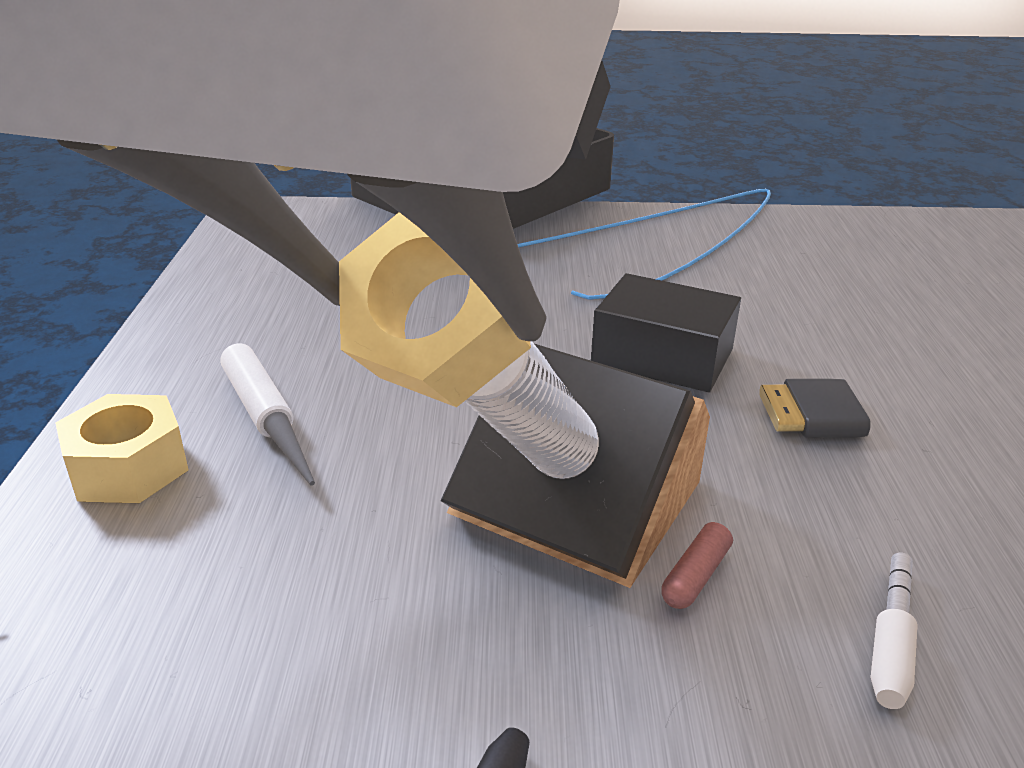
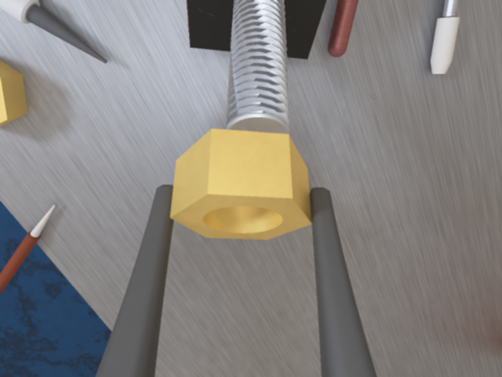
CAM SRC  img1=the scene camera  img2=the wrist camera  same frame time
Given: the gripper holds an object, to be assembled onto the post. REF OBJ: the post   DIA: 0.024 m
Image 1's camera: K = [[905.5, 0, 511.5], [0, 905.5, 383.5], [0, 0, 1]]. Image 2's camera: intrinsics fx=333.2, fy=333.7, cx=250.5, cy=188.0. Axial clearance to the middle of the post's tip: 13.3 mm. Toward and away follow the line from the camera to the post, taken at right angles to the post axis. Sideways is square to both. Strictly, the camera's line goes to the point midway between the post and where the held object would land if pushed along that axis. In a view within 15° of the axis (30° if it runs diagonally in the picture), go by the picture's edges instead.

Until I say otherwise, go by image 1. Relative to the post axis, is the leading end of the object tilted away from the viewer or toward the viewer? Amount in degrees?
2.1 deg away
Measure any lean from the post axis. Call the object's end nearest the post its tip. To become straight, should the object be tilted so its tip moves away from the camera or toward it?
It should be tilted so its tip moves toward the camera.
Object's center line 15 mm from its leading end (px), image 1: (427, 296)
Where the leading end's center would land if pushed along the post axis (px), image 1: (470, 342)
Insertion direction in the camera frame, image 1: [0.31, 0.35, 0.88]
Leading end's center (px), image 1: (451, 321)
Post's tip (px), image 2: (257, 136)
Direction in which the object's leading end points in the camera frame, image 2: [0.00, -0.90, 0.43]
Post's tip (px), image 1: (484, 355)
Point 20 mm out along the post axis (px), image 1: (455, 323)
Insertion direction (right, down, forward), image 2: [0.02, -0.89, 0.46]
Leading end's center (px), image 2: (243, 163)
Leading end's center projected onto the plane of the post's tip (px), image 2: (244, 131)
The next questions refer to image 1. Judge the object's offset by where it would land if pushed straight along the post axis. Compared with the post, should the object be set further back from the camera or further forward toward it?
Further forward
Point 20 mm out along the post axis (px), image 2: (257, 185)
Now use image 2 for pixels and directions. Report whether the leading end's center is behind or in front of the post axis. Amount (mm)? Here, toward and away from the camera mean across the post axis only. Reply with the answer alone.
2.6 mm in front
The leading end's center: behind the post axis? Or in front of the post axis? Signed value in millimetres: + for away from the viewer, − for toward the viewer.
-2.6
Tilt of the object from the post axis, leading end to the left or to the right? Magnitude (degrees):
1.1 deg left
